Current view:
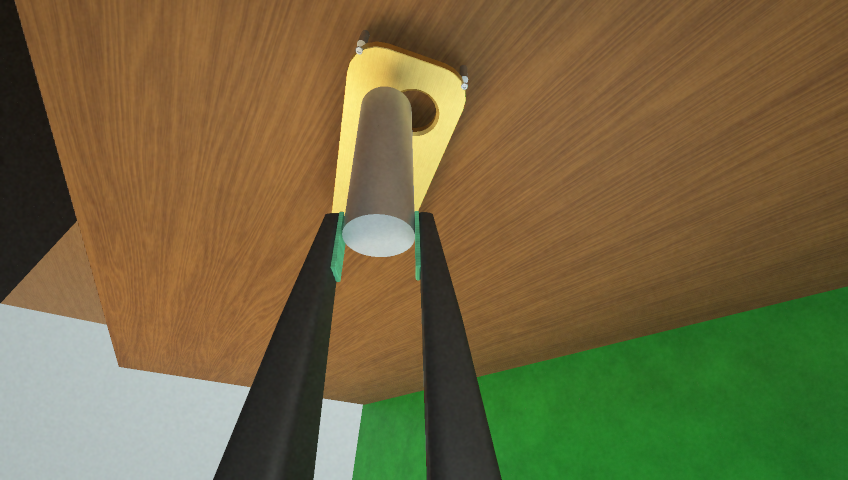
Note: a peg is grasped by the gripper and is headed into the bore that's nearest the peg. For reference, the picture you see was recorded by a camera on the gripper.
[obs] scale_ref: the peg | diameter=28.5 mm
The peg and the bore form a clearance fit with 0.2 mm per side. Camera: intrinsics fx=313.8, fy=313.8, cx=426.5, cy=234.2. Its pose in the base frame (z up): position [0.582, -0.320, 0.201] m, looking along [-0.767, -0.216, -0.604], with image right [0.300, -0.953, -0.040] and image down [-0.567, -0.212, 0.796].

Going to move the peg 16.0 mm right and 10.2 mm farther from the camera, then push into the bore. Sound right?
Not yet. Tilt the peg's back end 5° left, pivoting on its leading end. Then make that move, and slide it straight in.
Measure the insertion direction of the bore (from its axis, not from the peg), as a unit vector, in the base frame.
[0.00, 0.00, -1.00]
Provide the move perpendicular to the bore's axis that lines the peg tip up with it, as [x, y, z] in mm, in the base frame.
[-8.6, -16.9, 0.0]
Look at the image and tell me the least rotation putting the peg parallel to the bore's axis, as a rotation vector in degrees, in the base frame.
[-5, -1, 0]
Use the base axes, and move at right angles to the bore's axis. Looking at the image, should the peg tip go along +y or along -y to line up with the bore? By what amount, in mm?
-y, 16.9 mm
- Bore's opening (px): [413, 114]
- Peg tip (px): [386, 111]
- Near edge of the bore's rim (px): [417, 92]
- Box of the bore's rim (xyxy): [390, 92, 436, 133]
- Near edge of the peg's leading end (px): [389, 86]
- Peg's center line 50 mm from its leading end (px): [382, 171]
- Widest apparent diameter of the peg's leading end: 51 px
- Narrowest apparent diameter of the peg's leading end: 45 px
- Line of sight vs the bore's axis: 32°
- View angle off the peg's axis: 32°
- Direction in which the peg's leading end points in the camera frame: [-0.04, -0.80, 0.60]
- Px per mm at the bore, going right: 1.6
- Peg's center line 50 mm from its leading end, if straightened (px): [373, 170]
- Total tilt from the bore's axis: 5°
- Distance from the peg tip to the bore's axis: 19.0 mm
